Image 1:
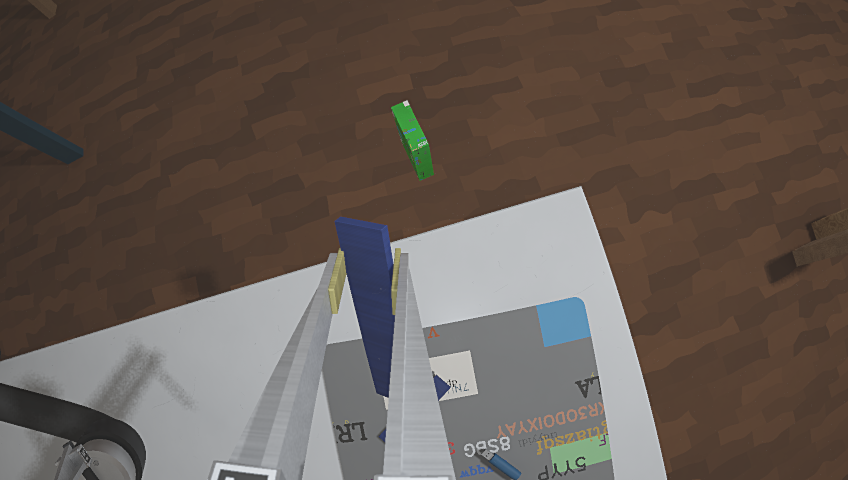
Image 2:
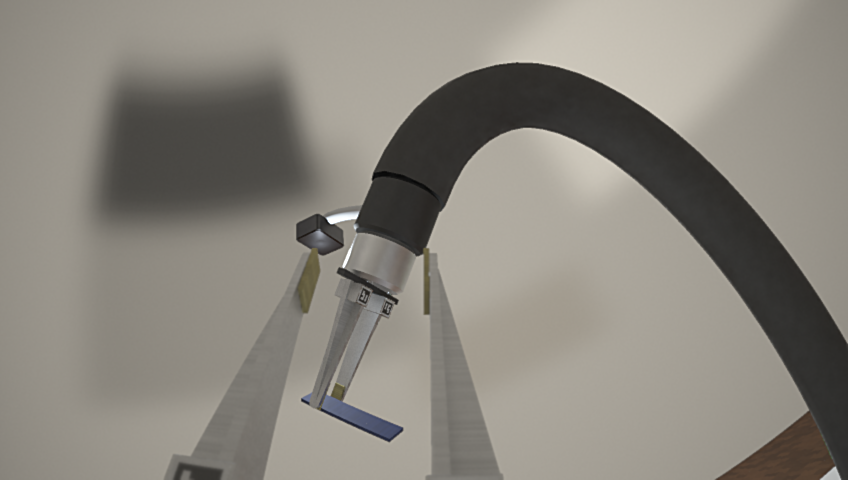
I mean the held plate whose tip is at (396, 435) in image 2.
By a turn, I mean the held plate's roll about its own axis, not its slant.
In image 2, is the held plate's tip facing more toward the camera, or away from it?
toward
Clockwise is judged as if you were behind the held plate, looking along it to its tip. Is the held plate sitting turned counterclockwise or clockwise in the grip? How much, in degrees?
clockwise, 29°
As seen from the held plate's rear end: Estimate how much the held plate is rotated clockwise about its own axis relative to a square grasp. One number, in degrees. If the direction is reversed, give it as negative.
29
